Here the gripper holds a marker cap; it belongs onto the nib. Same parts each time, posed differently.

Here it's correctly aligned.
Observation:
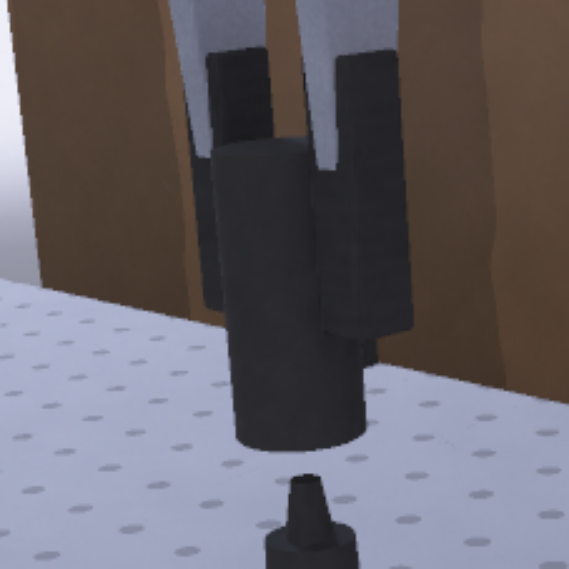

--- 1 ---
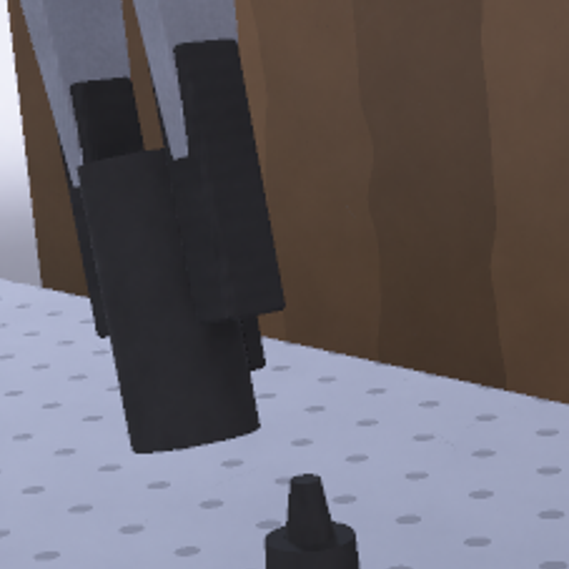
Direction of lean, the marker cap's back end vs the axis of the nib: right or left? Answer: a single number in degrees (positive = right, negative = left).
-5

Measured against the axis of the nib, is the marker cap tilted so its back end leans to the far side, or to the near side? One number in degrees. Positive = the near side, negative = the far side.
-10

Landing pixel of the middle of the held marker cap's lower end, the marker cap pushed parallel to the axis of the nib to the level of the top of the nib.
(200, 484)

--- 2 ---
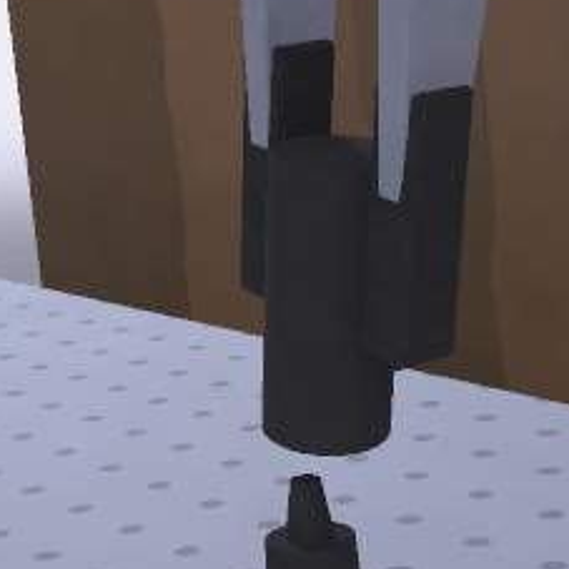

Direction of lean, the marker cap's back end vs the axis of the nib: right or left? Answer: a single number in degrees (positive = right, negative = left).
6

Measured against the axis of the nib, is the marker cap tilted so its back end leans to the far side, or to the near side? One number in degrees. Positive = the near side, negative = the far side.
9

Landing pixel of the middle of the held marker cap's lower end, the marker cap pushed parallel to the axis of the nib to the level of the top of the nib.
(329, 469)

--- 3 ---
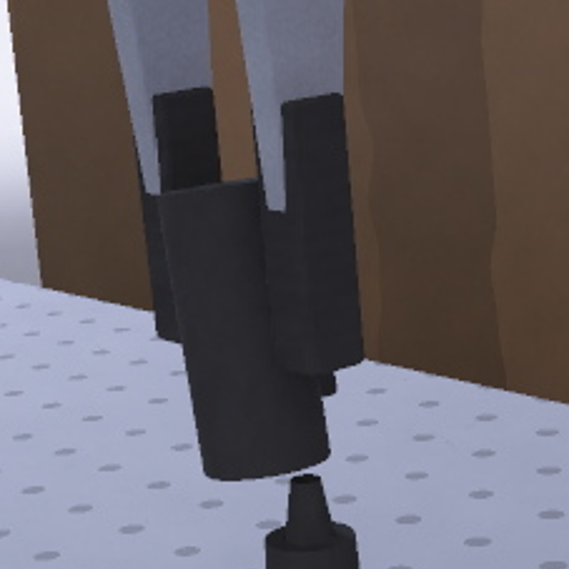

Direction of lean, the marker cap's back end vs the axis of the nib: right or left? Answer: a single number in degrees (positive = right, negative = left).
-4

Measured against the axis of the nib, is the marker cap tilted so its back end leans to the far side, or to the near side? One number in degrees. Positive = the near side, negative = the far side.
-6

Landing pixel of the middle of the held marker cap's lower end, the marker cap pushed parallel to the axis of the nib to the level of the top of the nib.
(268, 473)

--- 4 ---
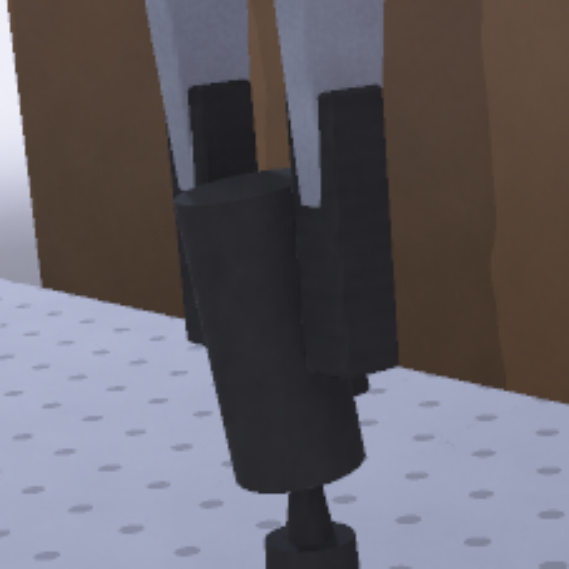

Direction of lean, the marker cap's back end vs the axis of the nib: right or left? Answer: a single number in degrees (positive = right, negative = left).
-7

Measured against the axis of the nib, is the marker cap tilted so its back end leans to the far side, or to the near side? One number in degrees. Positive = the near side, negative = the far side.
2

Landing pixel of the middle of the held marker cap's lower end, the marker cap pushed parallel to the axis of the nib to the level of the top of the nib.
(302, 486)

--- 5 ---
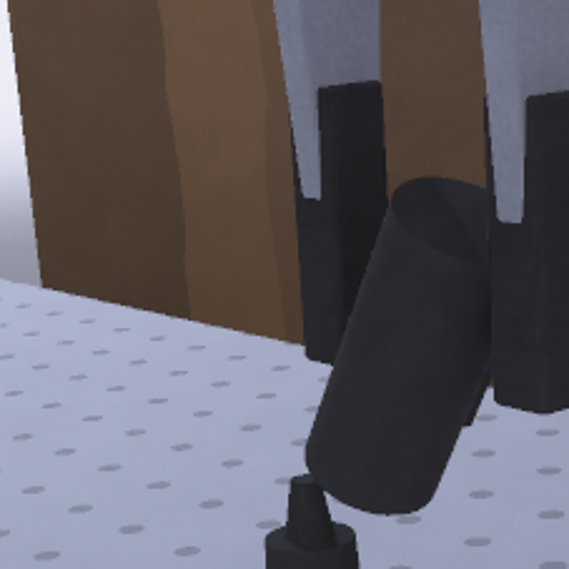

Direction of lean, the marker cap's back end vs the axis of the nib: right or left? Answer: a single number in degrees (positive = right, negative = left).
19

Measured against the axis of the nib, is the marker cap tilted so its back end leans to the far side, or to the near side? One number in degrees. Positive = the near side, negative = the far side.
23

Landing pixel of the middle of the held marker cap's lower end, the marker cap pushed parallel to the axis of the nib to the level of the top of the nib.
(372, 504)
